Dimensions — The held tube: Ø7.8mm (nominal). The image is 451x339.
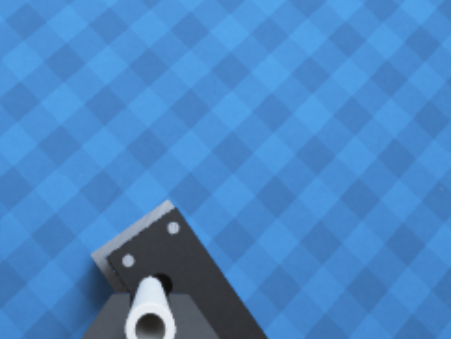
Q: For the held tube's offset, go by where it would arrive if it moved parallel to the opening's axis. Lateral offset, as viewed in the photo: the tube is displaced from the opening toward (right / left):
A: Left
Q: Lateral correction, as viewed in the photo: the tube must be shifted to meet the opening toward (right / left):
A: Right
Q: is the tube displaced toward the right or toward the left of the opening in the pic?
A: toward the left
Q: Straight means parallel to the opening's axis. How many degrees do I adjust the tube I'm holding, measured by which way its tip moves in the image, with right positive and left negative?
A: -5°
